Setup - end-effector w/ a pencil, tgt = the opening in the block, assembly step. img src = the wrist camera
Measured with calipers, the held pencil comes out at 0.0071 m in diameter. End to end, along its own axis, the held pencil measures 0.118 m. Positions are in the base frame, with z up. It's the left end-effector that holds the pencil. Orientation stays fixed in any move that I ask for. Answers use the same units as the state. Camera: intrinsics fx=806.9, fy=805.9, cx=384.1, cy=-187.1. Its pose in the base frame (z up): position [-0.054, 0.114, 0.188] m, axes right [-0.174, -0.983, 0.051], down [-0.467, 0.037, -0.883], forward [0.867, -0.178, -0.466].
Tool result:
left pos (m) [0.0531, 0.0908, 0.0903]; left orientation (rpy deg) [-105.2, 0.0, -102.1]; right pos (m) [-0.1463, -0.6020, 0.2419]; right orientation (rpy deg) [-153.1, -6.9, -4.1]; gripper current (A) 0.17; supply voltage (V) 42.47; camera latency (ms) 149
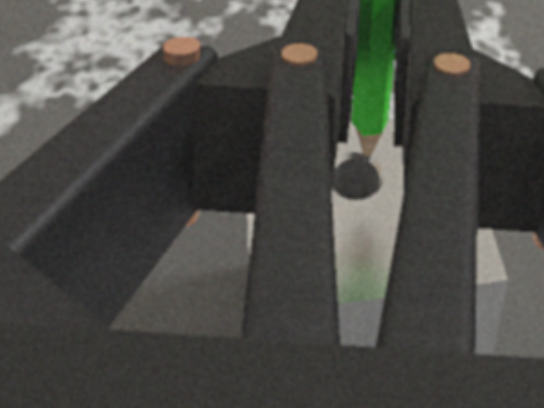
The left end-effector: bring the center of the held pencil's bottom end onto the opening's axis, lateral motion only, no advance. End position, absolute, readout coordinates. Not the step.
[0.0576, 0.0920, 0.0903]
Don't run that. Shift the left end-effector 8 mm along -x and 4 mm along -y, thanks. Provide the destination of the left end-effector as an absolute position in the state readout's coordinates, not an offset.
[0.0451, 0.0868, 0.0903]
